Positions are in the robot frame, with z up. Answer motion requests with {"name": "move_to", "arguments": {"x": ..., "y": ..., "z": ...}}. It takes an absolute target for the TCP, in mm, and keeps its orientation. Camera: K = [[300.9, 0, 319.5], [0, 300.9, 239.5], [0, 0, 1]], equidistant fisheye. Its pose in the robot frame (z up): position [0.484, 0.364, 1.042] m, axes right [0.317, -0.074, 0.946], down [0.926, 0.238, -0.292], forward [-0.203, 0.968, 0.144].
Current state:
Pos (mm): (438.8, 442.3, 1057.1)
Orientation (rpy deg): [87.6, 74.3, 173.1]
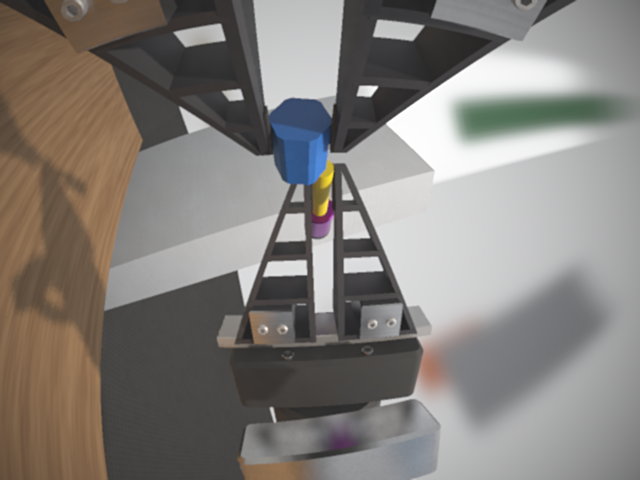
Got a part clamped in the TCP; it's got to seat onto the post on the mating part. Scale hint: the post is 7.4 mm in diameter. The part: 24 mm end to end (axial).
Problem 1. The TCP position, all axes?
(438.8, 442.3, 1057.1)

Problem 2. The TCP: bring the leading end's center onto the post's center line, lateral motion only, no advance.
{"name": "move_to", "arguments": {"x": 441.5, "y": 442.0, "z": 1064.5}}

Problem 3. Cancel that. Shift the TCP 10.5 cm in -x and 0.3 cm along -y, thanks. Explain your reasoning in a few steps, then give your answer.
Now at (438.8, 442.3, 1057.1)
Move by (-105.0, -3.0, 0.0)
x: 438.8 - 105.0 = 333.8
y: 442.3 - 3.0 = 439.3
z: 1057.1 + 0.0 = 1057.1
Final answer: {"name": "move_to", "arguments": {"x": 333.8, "y": 439.3, "z": 1057.1}}
